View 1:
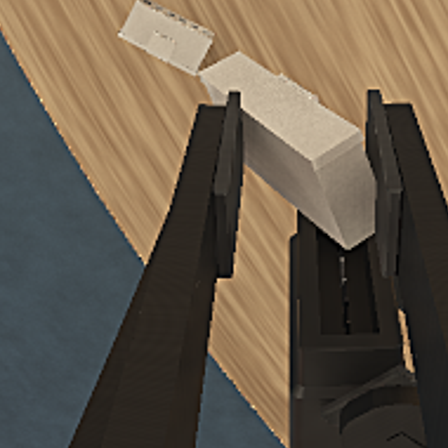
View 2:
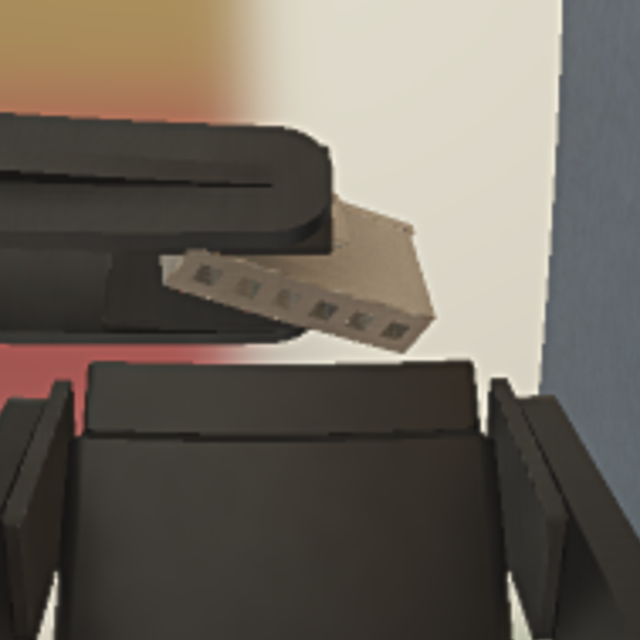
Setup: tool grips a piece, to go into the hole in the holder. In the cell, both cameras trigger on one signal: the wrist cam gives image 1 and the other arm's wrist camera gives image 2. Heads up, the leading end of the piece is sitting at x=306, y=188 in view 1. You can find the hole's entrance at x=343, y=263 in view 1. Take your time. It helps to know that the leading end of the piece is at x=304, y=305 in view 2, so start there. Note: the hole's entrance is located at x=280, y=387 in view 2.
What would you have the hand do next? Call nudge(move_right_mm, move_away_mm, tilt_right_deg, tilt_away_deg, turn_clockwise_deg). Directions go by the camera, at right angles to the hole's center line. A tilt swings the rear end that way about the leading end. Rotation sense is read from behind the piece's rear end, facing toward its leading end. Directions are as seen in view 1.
nudge(6.8, -3.2, 17, 7, 30)

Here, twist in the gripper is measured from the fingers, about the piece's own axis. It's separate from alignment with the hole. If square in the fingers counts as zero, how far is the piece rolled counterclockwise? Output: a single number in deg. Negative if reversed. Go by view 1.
31
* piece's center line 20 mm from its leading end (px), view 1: x=271, y=102
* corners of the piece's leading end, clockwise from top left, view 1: x=237, y=157, x=273, y=136, x=391, y=222, x=348, y=251
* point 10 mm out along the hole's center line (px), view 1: x=345, y=221
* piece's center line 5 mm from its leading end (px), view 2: x=299, y=280
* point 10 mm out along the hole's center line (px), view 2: x=280, y=318
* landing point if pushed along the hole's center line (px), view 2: x=306, y=406
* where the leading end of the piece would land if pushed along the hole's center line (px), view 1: x=306, y=253
